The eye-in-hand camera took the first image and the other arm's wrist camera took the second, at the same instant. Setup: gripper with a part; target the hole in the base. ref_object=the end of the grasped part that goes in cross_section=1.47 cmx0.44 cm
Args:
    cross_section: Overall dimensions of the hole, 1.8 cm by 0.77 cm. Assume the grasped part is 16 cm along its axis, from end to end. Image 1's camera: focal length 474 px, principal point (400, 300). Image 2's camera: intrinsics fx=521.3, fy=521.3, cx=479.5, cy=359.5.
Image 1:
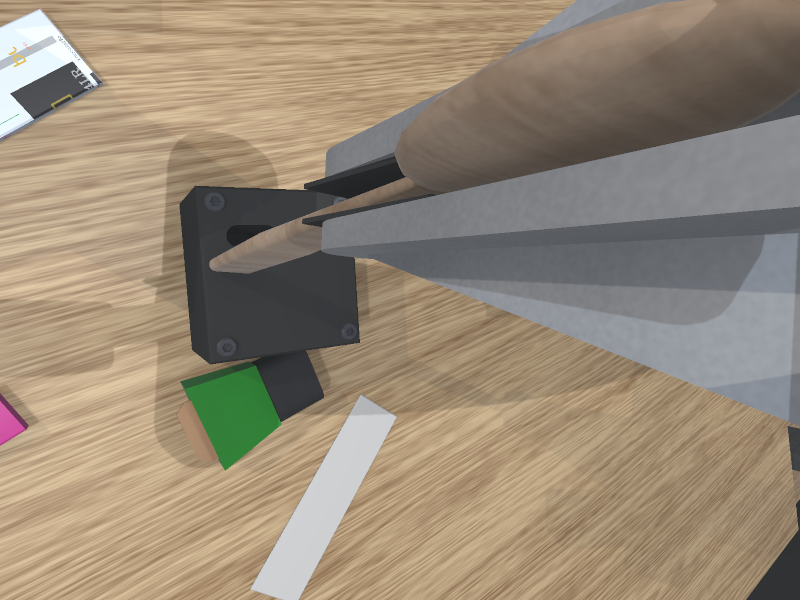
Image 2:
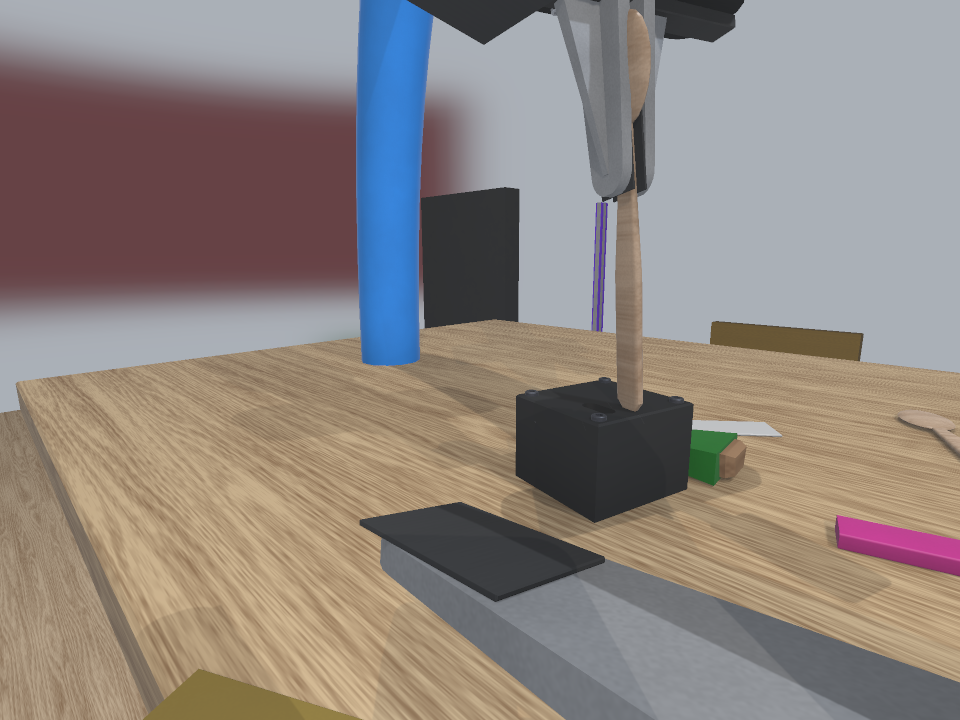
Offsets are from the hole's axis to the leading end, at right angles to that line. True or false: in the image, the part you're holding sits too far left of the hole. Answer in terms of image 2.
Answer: False

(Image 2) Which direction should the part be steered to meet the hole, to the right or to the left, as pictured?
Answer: It should be steered to the left.

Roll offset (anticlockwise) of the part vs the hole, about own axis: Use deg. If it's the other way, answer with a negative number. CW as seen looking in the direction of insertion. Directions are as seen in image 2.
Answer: -7

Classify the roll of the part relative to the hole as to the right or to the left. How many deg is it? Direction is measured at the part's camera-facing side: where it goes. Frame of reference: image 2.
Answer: 7° left
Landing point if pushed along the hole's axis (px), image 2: (630, 409)
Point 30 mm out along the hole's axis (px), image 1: (278, 227)
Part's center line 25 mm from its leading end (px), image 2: (629, 354)
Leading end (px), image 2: (630, 408)

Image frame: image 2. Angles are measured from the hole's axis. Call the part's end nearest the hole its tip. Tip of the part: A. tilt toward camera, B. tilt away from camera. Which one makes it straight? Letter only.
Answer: A

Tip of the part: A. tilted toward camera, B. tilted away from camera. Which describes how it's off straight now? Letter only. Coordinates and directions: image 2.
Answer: B
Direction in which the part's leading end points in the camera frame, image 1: [-0.54, 0.04, 0.84]
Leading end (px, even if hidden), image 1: (229, 267)

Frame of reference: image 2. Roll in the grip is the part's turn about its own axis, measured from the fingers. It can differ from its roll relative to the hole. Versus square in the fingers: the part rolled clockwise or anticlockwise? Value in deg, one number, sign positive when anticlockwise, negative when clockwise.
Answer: 0
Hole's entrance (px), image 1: (252, 235)
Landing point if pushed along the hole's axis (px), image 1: (229, 267)
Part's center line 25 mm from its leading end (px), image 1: (248, 259)

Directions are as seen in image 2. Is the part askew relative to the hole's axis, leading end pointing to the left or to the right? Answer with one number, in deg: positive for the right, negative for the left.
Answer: +4
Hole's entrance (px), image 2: (598, 408)
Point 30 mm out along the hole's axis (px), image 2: (601, 342)

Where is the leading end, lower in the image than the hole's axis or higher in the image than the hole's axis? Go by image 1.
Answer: Lower
